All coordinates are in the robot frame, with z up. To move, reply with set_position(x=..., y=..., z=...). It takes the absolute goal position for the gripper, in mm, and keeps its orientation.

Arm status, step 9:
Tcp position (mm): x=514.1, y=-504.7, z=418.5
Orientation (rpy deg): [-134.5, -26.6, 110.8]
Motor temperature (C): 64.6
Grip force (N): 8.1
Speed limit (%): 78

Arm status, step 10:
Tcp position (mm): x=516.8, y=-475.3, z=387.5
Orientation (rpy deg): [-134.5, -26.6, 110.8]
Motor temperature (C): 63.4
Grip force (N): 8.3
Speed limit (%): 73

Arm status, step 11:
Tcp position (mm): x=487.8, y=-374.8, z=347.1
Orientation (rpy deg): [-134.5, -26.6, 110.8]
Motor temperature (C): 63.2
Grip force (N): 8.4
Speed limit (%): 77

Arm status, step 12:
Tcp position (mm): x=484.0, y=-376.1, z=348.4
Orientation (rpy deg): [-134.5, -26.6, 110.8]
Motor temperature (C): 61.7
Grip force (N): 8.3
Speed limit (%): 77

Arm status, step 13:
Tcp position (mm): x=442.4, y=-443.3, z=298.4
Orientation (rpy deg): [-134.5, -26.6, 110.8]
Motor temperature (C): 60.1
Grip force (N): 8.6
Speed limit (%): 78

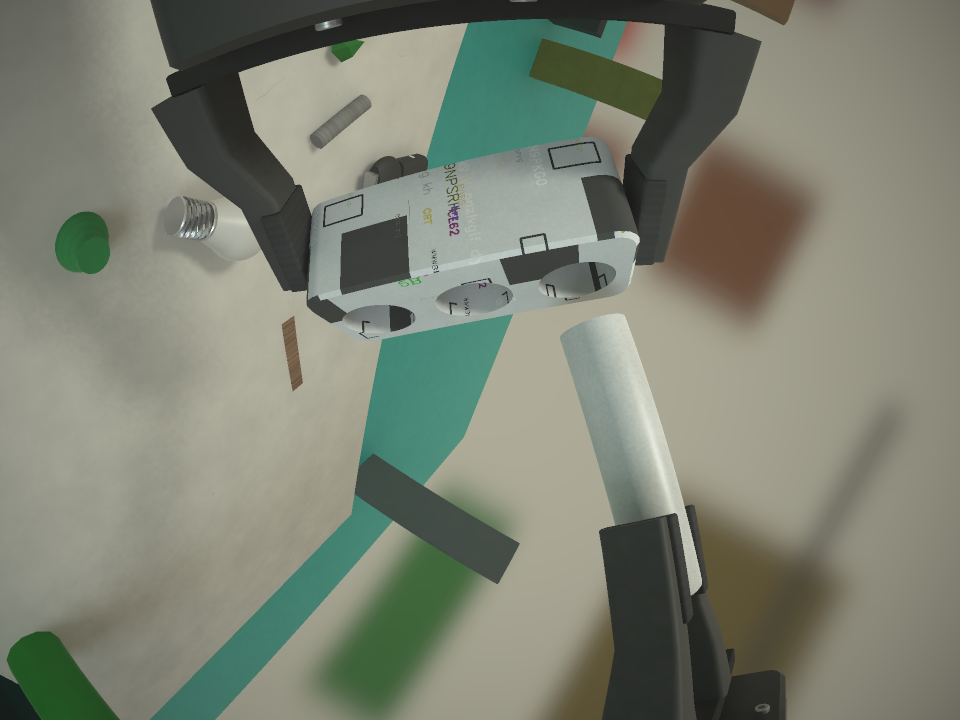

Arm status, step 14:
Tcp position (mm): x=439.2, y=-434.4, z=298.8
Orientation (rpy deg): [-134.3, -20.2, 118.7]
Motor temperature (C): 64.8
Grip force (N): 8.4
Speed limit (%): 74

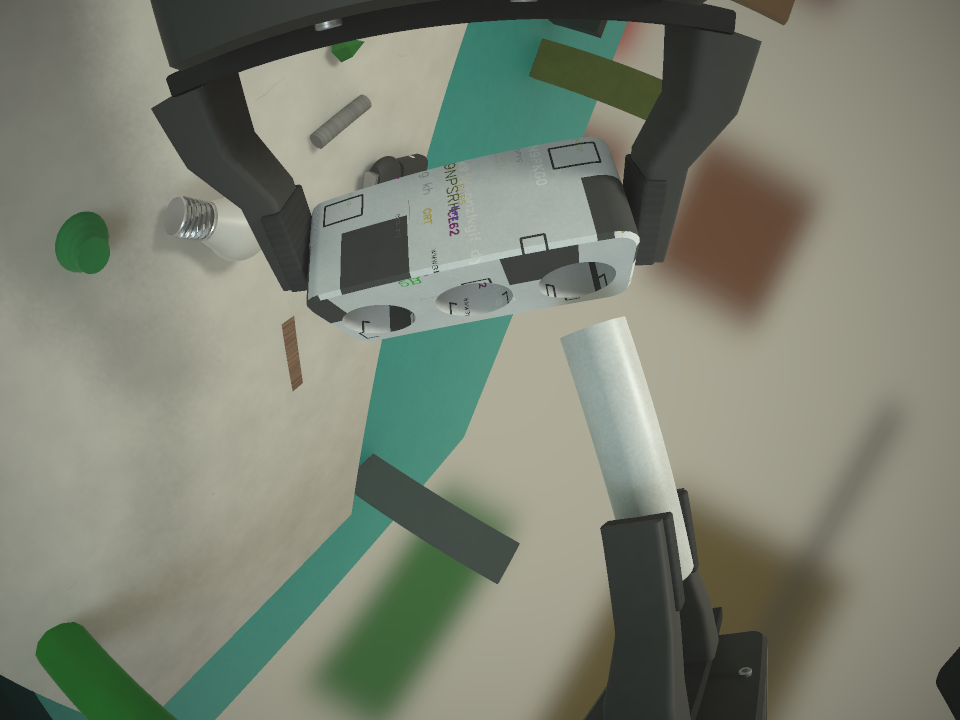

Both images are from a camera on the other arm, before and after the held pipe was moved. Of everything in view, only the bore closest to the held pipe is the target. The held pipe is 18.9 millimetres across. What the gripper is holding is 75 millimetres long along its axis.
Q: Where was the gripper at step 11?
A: x=487.8, y=-374.8, z=347.1
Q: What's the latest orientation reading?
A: [-134.3, -20.2, 118.7]
